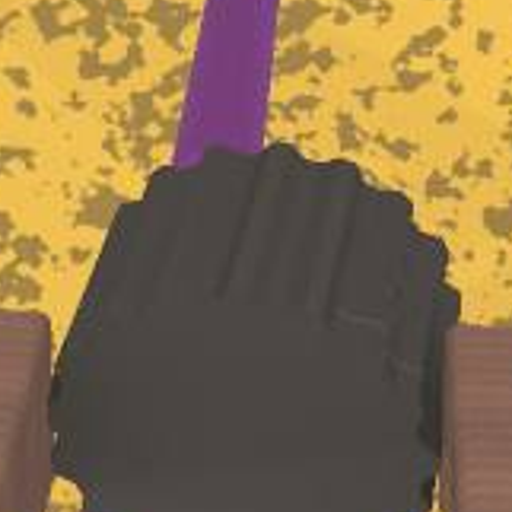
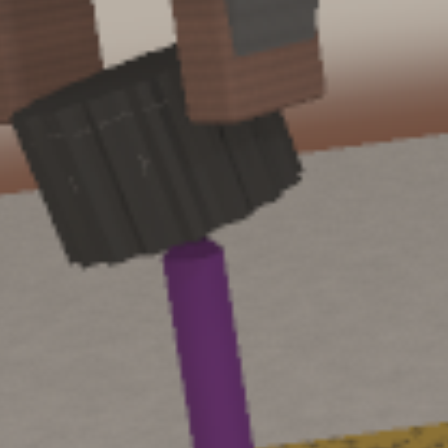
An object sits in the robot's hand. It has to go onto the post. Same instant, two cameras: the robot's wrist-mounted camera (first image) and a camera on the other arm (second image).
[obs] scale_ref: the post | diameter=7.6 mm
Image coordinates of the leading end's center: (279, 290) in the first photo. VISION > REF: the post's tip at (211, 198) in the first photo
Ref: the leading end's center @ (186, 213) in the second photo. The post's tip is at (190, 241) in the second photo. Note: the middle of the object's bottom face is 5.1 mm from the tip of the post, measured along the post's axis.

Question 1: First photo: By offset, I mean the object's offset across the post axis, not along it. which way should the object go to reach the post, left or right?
left
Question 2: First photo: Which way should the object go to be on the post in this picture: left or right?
left
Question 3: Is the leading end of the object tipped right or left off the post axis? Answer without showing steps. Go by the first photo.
Right
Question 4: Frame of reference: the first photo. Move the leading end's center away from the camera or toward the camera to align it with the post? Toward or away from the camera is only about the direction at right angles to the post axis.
Toward
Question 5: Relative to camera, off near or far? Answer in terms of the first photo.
Far
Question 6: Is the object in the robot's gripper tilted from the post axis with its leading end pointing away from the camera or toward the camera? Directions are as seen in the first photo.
Toward
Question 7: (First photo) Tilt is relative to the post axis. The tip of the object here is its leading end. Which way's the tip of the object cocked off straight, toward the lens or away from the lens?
Toward
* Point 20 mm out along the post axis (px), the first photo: (189, 330)
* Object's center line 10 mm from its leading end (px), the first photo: (256, 377)
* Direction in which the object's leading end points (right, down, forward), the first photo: [0.16, -0.48, 0.86]
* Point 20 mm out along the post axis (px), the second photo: (165, 80)
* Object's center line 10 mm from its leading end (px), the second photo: (155, 134)
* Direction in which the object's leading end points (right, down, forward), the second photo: [0.34, 0.92, 0.22]
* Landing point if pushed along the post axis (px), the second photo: (193, 256)
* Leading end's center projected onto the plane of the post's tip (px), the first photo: (282, 258)
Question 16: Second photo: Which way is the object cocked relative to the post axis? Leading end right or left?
Right
